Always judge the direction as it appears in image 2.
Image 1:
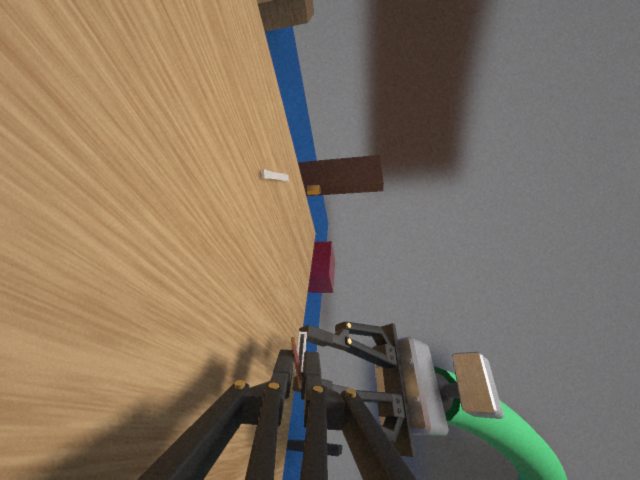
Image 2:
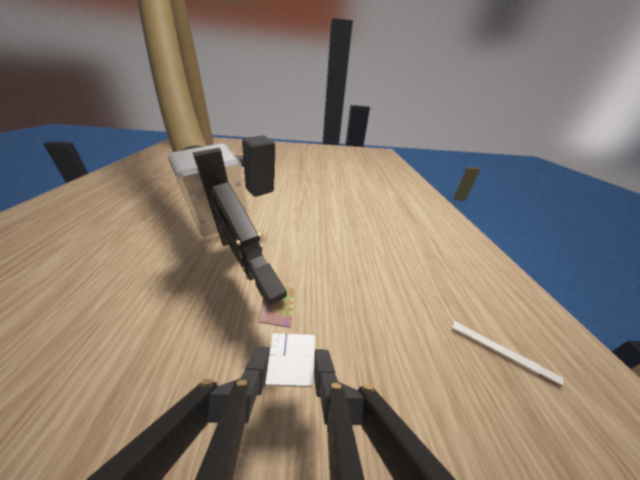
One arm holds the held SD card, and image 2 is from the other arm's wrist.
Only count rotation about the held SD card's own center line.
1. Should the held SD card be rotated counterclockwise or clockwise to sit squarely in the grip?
counterclockwise
